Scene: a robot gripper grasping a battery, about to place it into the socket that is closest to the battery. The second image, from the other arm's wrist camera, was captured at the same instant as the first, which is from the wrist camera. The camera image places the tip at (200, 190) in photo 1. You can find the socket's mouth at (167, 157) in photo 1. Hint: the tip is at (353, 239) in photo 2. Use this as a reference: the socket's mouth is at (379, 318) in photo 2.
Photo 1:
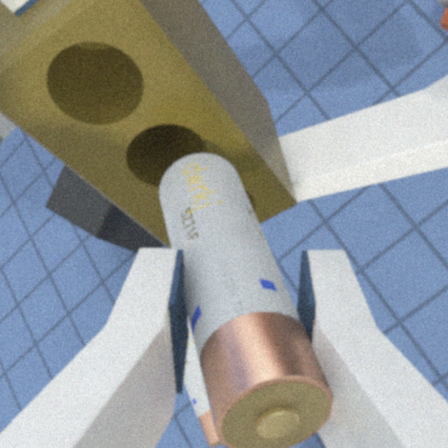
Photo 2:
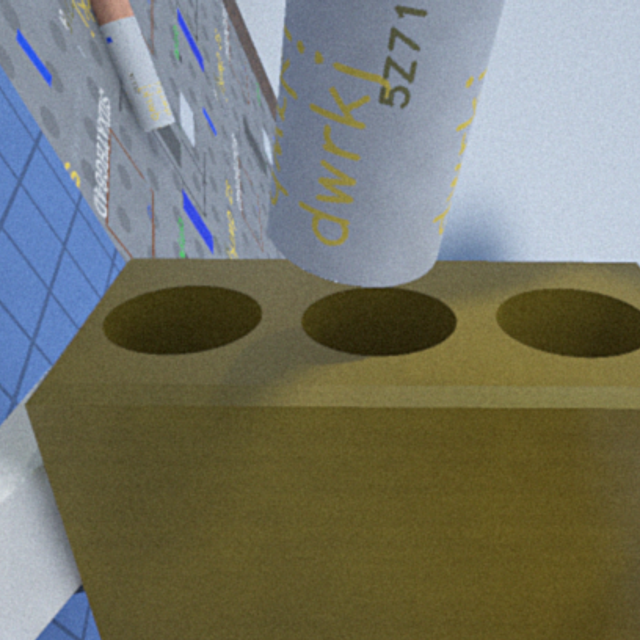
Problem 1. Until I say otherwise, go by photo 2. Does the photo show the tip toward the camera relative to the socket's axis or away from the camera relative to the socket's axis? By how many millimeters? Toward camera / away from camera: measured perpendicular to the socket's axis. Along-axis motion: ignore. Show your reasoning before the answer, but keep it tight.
Photo 2: tip at (353, 239), socket at (379, 318)
Photo 1: tip at (200, 190), socket at (167, 157)
Let g be the gap along the axis, d the offset away from photo 2's camera, and s the offset to the right in photo 2
s ≈ -2.9 mm
In photo 2 it looks 8.4 mm out along the axis: 0.9 g + 0.44 d + 0.01 s = 8.4
In photo 1 it looks 6.1 mm across the axis (right is positive): -0.85 d - 0.52 s = 6.1
Solving: g = 12.0 mm, d = -5.4 mm
Final answer: 5.4 mm toward
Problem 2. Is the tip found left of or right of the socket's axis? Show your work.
Tip at (353, 239), socket at (379, 318)
Gap along the axis ≈ 12.0 mm
Pushed straight in, it lands at (355, 339)
Its miss has a component of 24.3 px left
Scale that way ≈ 8.38 px/mm
Offset = 24.3 / 8.38 = 2.9 mm
Final answer: left
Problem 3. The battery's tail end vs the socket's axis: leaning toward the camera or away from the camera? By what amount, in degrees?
10° toward
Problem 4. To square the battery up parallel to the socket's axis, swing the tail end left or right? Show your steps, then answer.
Tip at (353, 239)
20 mm back along its center line: (387, 40)
If it were straight, that would be at (349, 26)
The difference has a component of 38.4 px right
At about 11.12 px/mm, that's 38.4 / 11.12 = 3.5 mm
Its tail end leans asin(3.5 / 20) = 10° that way, so its tip points left
Final answer: left
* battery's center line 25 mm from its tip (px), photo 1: (222, 257)
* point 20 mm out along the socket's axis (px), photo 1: (177, 221)
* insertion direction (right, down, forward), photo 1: [-0.18, -0.85, 0.50]
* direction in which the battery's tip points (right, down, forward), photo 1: [-0.23, -0.69, 0.68]
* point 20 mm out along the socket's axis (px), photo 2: (379, 148)
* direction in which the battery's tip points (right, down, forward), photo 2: [-0.19, 0.68, 0.71]
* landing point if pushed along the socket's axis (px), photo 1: (193, 153)
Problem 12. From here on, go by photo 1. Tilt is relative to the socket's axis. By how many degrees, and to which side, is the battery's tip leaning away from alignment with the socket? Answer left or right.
4 degrees, left
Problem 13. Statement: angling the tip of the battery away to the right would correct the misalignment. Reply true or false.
true
